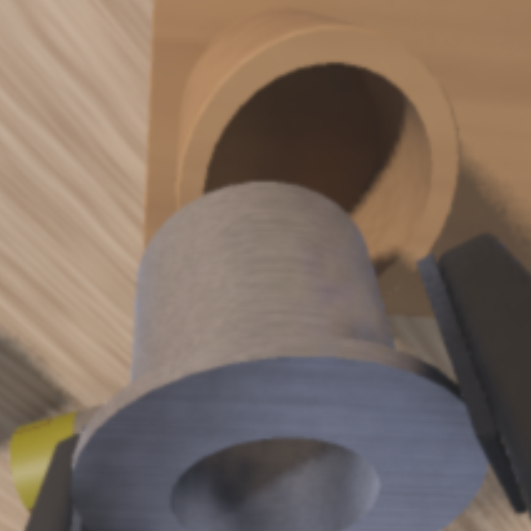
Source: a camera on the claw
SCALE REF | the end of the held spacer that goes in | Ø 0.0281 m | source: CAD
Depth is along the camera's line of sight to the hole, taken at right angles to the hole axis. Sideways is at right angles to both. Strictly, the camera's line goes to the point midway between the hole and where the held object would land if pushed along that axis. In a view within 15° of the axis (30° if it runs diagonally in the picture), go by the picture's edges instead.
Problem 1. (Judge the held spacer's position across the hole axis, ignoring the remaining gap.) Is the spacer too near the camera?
No
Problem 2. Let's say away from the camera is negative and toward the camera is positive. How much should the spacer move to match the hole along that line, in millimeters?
+4 mm
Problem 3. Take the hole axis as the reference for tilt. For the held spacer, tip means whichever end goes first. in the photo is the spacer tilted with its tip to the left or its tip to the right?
right
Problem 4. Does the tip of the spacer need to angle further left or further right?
Further left
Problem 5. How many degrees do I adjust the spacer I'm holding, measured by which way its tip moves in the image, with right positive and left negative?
-7°
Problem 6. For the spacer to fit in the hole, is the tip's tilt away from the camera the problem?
No
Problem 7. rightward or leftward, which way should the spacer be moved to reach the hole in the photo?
rightward
